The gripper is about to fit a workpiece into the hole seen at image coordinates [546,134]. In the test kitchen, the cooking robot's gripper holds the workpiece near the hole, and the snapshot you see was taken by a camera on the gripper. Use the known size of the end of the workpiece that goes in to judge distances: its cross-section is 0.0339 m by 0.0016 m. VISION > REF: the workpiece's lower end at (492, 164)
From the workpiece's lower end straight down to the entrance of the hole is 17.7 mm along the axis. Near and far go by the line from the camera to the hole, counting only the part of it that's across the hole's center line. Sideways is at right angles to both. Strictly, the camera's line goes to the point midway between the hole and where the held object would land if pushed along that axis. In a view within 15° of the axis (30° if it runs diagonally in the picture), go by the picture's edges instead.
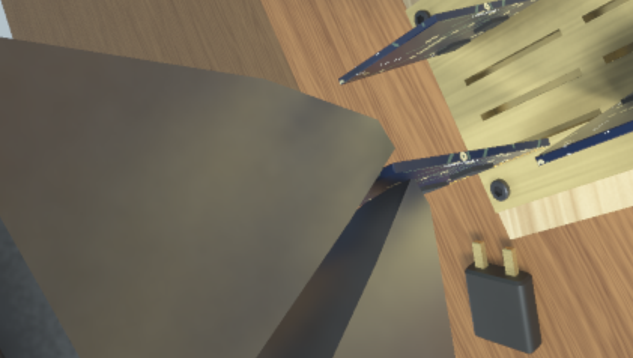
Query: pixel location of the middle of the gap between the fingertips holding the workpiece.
(378, 176)
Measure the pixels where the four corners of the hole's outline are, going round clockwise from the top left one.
(496, 150), (599, 108), (603, 115), (499, 157)
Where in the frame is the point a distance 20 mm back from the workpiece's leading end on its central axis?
(432, 176)
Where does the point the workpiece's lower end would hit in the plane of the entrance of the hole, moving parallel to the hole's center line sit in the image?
(531, 140)
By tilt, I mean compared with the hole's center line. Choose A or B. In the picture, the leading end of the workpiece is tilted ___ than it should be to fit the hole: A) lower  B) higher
A
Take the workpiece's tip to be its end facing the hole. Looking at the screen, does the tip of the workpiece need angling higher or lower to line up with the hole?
Higher
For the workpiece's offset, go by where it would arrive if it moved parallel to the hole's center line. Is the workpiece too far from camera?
Yes
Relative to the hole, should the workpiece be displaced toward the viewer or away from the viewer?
Toward the viewer
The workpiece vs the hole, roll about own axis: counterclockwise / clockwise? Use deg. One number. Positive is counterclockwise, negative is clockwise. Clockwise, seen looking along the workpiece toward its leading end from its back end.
0
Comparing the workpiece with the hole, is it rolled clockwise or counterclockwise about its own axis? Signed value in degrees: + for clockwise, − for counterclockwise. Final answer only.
0
